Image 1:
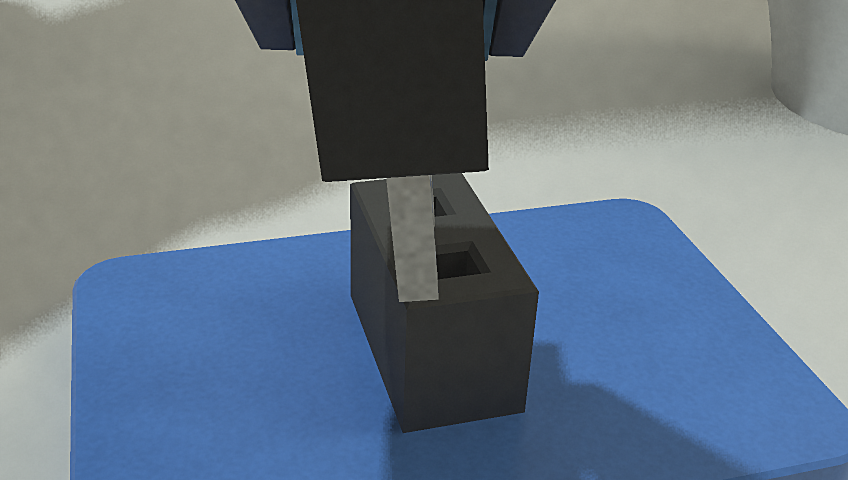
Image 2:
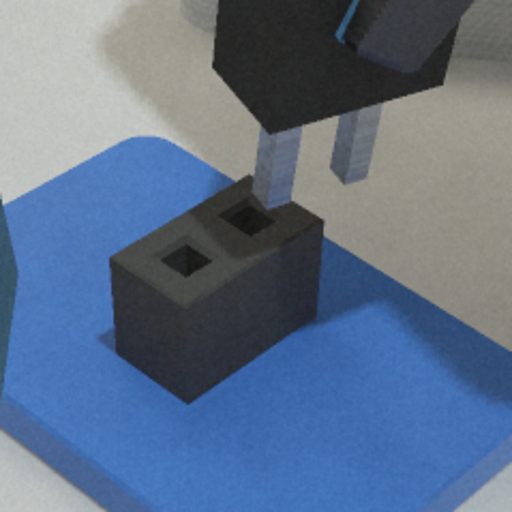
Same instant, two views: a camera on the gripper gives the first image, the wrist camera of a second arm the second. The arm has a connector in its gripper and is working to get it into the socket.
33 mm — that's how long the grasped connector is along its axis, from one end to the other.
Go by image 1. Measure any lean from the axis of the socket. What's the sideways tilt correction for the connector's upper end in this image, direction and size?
Right, 5.8°
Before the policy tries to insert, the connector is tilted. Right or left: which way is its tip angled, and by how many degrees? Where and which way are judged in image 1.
Right, 5.8 degrees
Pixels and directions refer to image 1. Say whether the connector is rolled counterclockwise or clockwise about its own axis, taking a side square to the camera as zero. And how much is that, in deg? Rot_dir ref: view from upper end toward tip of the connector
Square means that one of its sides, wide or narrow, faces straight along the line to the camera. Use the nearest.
2.1° clockwise
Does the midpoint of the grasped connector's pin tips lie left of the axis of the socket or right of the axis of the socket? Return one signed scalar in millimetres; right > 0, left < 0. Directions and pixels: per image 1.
-1.9
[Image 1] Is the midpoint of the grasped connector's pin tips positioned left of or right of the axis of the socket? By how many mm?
1.9 mm left
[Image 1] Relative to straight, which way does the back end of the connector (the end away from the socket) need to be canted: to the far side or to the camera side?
Far side
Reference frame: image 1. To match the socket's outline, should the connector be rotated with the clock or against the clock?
against
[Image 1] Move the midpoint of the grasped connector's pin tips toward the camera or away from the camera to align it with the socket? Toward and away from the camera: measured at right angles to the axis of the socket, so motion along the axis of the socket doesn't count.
Away
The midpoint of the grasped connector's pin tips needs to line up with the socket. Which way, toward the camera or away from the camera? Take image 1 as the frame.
Away
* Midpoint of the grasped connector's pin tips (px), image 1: (417, 251)
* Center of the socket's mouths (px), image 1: (437, 230)
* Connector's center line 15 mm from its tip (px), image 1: (405, 112)
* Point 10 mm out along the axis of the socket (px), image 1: (441, 149)
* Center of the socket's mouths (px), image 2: (218, 235)
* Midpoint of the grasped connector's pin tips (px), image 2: (310, 185)
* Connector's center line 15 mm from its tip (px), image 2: (328, 83)
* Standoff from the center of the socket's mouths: 5.1 mm
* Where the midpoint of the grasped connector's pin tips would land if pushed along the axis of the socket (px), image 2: (307, 218)
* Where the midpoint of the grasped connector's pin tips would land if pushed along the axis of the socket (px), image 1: (416, 294)
